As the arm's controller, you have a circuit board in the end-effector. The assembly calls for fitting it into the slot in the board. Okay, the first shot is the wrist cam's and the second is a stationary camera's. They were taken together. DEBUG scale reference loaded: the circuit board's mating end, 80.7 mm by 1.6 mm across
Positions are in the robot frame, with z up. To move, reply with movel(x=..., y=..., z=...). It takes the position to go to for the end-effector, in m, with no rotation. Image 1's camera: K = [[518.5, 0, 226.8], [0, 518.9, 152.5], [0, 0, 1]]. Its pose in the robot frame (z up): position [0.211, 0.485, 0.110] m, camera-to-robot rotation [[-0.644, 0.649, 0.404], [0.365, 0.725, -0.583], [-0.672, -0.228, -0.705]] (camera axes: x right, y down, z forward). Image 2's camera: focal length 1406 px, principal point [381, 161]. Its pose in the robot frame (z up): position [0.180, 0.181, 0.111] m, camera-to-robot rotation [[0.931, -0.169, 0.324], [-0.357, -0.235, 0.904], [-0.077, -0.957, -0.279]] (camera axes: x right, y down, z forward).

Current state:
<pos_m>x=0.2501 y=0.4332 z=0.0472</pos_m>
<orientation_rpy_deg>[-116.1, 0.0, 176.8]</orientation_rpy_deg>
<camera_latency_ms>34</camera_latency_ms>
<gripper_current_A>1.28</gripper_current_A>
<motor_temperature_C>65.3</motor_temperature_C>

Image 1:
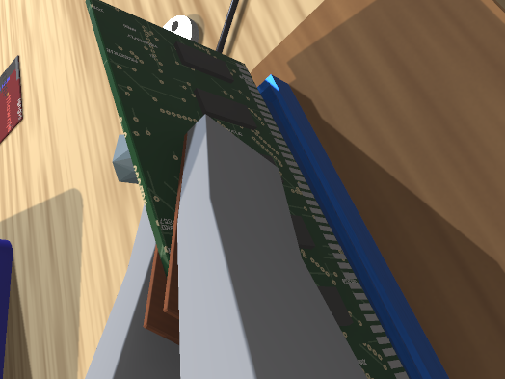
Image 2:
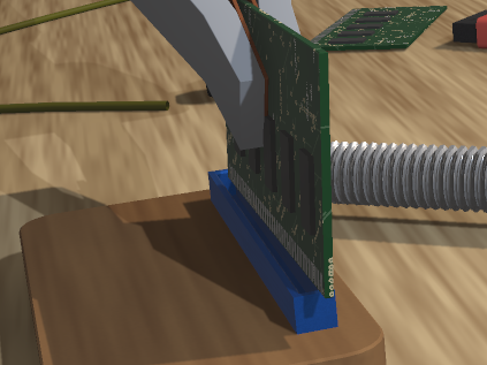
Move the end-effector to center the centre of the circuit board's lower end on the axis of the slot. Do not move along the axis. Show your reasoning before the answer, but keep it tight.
Now at x=0.2501 y=0.4332 z=0.0472
Move by x=0.0004 y=0.0099 z=0.0000
x: 0.2501 + 0.0004 = 0.2505
y: 0.4332 + 0.0099 = 0.4431
z: 0.0472 + 0.0000 = 0.0472
Answer: movel(x=0.2505, y=0.4431, z=0.0472)
